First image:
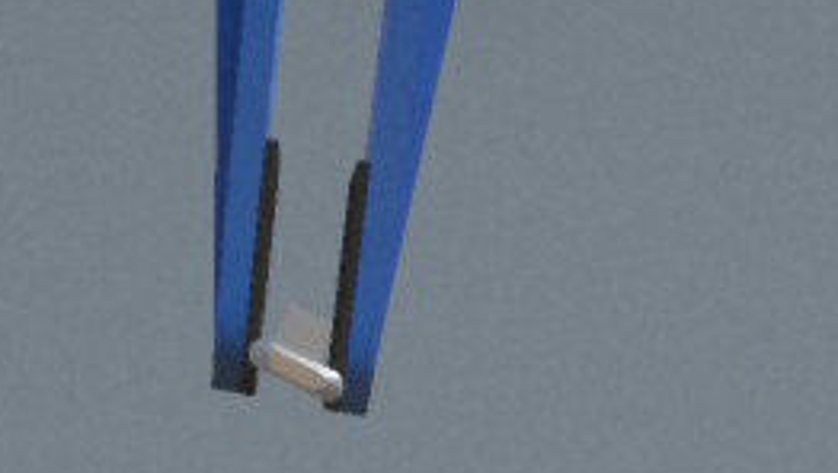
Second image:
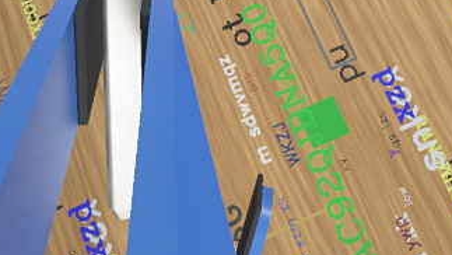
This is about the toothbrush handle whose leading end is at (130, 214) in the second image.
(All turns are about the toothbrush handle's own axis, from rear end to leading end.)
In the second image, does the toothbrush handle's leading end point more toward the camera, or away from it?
away
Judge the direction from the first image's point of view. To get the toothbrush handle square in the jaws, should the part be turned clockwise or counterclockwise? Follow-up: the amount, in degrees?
counterclockwise, 15°
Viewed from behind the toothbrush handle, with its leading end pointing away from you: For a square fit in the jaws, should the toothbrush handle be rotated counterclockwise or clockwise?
clockwise
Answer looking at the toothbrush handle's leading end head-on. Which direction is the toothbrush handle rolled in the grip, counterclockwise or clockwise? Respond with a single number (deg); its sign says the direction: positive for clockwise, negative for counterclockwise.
15
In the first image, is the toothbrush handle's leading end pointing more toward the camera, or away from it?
toward
